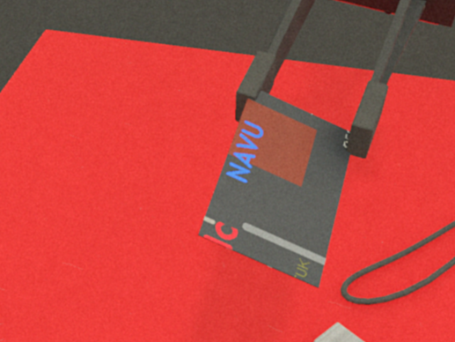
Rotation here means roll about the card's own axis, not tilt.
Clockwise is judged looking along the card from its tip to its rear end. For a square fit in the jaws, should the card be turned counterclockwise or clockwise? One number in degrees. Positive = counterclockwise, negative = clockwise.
19
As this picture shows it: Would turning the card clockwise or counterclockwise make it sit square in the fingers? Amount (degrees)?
Counterclockwise, 19°
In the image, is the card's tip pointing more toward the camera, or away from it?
Toward
